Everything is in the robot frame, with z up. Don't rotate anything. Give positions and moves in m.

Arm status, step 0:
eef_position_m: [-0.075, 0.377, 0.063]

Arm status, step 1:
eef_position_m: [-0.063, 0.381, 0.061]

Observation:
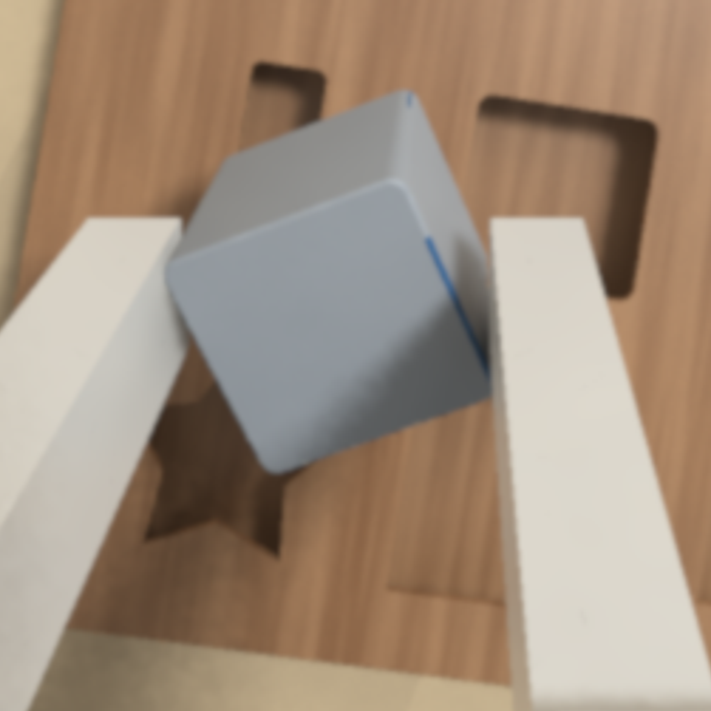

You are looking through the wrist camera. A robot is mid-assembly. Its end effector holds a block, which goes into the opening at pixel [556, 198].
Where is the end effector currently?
[-0.063, 0.381, 0.061]
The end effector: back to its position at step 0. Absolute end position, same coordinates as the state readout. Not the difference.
[-0.075, 0.377, 0.063]
